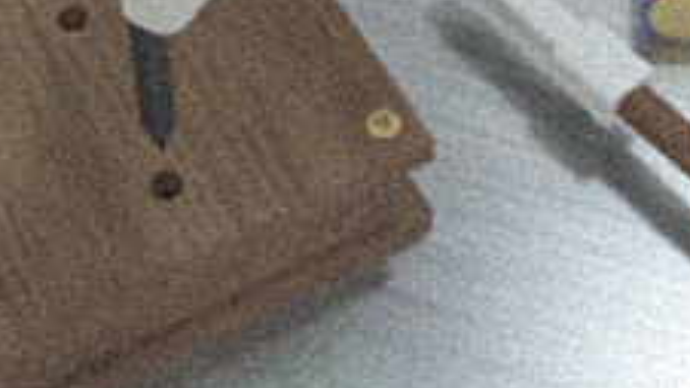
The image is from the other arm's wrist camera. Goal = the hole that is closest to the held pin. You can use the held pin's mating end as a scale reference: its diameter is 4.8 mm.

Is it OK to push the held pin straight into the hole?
Not yet. Move the held pin 5.0 mm away from the camera. Then slide it straight in.

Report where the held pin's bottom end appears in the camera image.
[162, 148]

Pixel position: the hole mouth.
[166, 184]

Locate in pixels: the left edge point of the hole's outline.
[148, 188]

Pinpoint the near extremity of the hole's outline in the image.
[168, 200]

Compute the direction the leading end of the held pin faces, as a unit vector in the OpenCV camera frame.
[0.03, 0.65, 0.76]

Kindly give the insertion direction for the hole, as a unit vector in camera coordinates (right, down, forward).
[0.06, 0.66, 0.74]

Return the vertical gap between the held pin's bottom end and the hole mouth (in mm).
16.7 mm

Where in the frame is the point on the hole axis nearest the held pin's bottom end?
[154, 119]

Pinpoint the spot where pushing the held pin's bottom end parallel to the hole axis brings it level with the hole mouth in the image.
[173, 214]

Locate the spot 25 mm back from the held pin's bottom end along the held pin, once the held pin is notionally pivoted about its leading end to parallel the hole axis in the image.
[142, 37]
